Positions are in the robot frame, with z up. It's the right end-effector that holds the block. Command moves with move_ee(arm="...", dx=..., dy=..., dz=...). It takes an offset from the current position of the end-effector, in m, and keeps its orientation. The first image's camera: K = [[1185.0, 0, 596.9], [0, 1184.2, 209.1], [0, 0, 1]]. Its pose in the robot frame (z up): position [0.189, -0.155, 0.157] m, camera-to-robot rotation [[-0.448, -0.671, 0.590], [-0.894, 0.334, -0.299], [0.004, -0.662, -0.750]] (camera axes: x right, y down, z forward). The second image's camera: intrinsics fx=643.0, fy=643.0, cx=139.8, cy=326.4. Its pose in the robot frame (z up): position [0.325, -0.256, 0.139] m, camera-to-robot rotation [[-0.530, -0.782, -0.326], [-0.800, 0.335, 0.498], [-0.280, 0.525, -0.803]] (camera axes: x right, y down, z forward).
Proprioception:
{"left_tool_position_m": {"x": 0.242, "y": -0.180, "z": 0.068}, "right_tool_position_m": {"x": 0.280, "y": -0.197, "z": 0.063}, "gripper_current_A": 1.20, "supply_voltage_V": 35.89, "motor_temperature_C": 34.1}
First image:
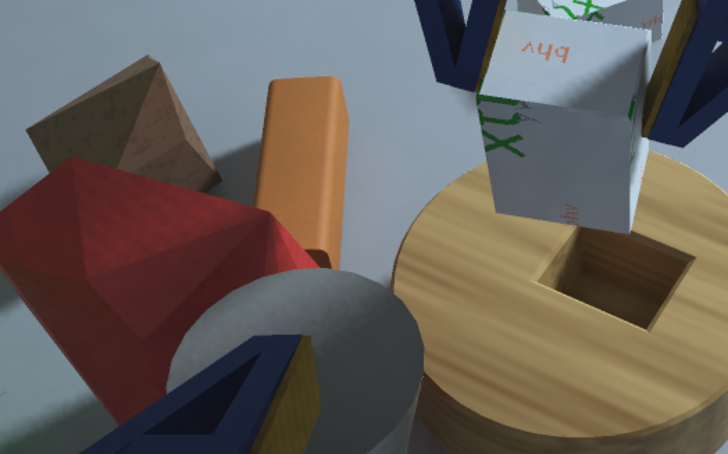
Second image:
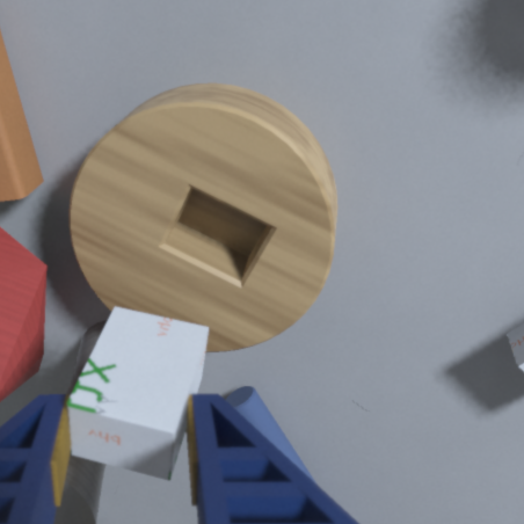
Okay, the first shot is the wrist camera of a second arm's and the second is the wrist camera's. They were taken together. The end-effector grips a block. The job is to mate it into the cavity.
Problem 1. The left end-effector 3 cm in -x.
move_ee(arm="left", dx=-0.030, dy=0.000, dz=0.000)
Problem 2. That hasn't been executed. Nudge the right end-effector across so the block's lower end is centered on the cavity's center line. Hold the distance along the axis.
move_ee(arm="right", dx=0.005, dy=-0.009, dz=0.000)
